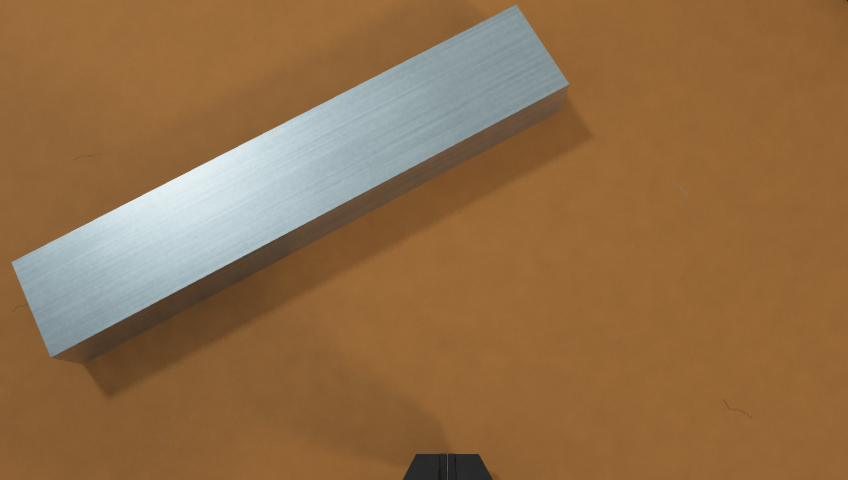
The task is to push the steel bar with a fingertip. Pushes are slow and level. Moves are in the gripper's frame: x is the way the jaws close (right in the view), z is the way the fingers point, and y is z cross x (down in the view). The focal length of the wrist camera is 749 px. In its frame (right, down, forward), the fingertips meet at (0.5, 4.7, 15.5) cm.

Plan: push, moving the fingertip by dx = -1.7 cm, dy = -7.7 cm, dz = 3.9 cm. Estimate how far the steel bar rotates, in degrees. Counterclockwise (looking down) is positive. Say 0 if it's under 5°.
27

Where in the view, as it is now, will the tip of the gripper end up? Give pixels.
(370, 88)

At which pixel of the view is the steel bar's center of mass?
(302, 182)

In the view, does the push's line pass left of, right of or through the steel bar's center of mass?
Right of it

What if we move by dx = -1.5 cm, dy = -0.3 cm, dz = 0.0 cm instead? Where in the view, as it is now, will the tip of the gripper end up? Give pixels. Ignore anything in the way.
(373, 452)

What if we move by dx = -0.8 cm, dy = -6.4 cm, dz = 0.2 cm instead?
(402, 156)

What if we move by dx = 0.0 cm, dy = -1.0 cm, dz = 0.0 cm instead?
(446, 421)
